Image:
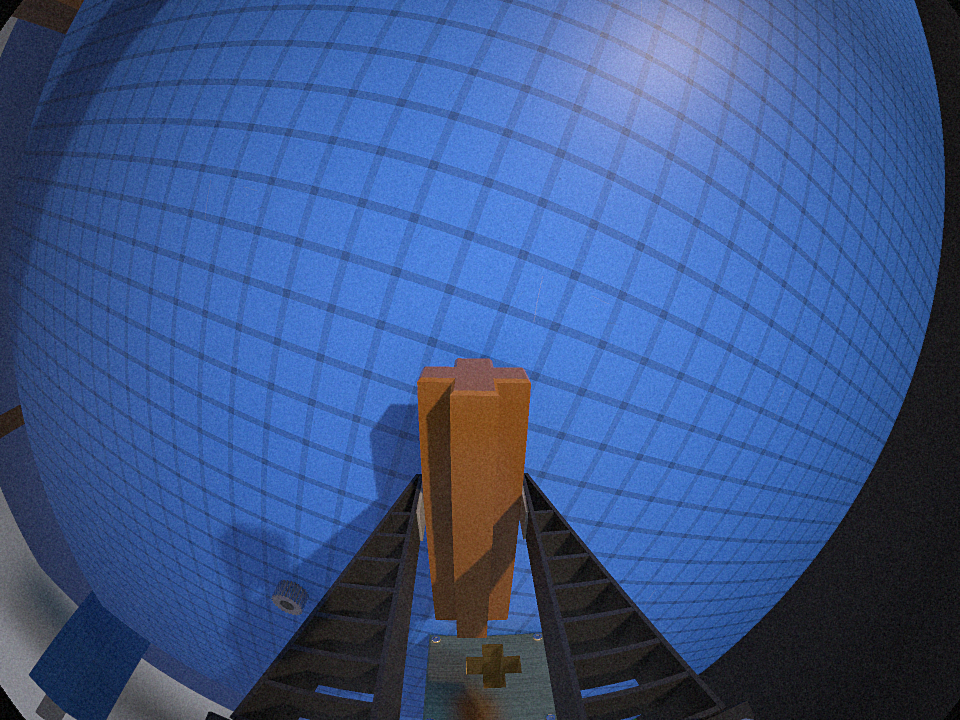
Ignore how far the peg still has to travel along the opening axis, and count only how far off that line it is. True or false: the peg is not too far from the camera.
True

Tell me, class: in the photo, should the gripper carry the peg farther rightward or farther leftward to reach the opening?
It should carry it farther rightward.
